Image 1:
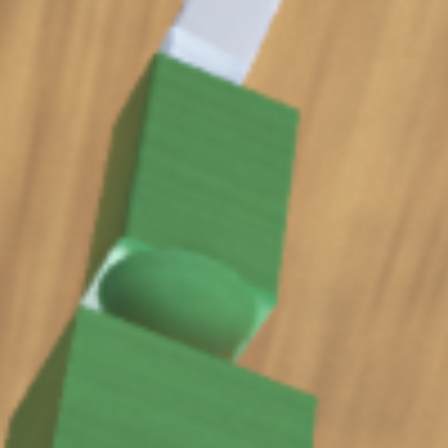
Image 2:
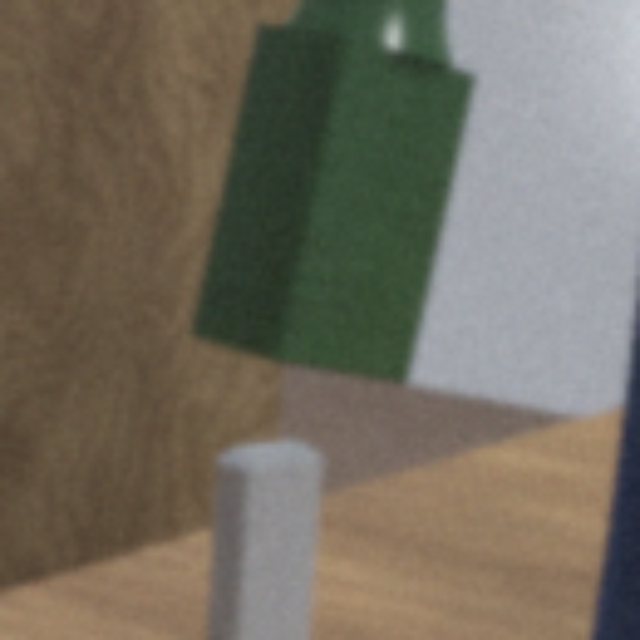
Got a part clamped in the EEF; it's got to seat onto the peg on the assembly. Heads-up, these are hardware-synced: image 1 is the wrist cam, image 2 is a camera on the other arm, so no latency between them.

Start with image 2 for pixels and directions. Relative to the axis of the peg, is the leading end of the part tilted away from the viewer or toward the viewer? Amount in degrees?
6° toward

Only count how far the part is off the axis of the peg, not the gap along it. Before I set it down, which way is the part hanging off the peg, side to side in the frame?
Right

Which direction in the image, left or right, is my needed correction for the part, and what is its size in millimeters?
Left, 2 mm

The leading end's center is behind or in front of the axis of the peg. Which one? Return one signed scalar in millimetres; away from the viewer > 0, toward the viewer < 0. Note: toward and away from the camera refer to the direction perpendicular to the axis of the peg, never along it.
2

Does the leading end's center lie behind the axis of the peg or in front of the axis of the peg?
Behind

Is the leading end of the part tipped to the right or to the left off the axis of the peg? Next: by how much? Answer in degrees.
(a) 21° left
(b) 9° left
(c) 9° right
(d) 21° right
b
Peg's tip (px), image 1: [200, 66]
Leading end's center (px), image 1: [206, 117]
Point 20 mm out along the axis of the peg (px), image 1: [134, 204]
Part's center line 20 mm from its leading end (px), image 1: [179, 286]
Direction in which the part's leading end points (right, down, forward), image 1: [0.16, -0.79, 0.59]
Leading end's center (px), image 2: [299, 361]
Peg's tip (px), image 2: [271, 446]
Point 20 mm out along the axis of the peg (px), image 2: [288, 155]
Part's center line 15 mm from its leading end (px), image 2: [346, 147]
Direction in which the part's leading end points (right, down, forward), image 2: [-0.20, 0.94, 0.26]
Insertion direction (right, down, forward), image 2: [-0.03, 0.94, 0.35]
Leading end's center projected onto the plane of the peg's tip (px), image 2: [293, 443]
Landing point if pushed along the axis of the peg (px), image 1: [224, 78]

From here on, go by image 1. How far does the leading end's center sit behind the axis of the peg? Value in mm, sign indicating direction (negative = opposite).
0
